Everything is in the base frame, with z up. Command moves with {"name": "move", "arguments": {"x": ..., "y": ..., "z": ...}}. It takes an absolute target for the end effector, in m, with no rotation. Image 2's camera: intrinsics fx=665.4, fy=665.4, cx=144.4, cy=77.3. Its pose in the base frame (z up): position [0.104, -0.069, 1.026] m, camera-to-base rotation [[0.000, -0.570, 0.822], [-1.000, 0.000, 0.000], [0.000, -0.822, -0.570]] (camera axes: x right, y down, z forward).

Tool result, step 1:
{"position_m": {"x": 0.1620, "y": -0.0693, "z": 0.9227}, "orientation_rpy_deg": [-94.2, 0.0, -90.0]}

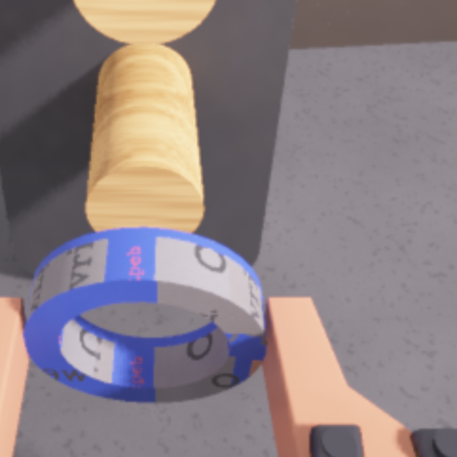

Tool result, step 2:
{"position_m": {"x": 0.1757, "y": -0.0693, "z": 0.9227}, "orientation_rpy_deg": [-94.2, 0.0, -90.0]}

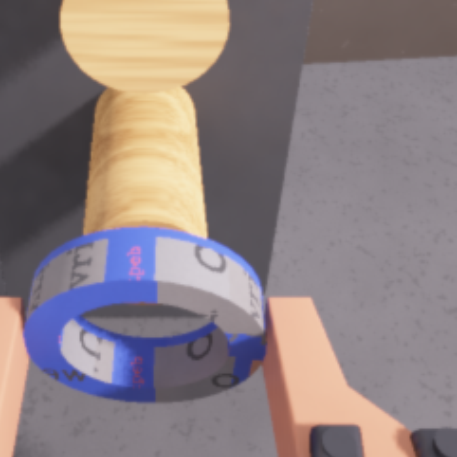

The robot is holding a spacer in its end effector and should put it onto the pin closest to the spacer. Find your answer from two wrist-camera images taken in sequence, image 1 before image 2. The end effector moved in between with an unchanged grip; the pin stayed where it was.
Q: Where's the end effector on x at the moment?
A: 0.1757
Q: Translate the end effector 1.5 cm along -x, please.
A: {"name": "move", "arguments": {"x": 0.1607, "y": -0.0693, "z": 0.9227}}
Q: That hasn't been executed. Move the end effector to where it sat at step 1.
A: {"name": "move", "arguments": {"x": 0.1620, "y": -0.0693, "z": 0.9227}}
